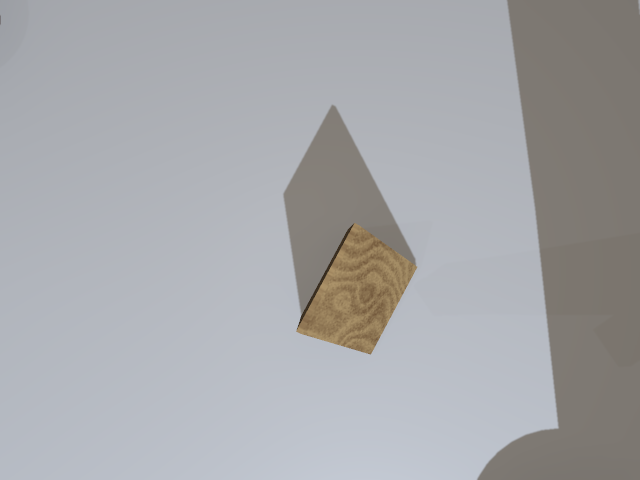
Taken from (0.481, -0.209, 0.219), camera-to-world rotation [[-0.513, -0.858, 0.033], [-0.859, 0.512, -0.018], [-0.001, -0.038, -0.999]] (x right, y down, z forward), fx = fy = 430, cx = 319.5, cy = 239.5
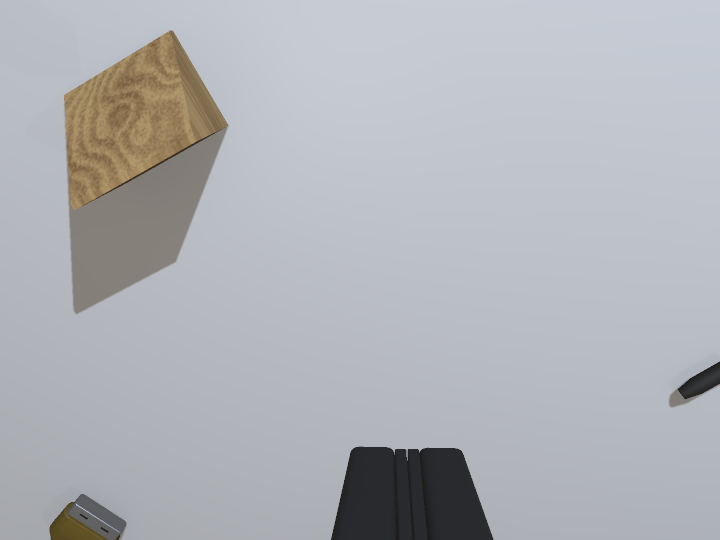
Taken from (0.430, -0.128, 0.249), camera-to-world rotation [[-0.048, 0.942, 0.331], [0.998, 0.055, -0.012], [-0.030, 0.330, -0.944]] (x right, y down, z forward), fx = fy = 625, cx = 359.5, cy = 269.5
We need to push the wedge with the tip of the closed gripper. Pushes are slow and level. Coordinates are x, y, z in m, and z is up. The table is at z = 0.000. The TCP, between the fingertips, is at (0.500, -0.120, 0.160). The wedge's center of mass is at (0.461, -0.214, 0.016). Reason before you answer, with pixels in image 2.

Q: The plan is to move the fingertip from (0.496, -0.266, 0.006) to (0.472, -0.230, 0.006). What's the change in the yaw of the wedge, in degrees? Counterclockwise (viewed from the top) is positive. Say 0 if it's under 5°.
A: Center of mass: (142, 128)
Path: (29, 208) to (112, 152)
The line of the push goes through the center of mass.
That leaves almost no lever to turn it.
Answer: 0
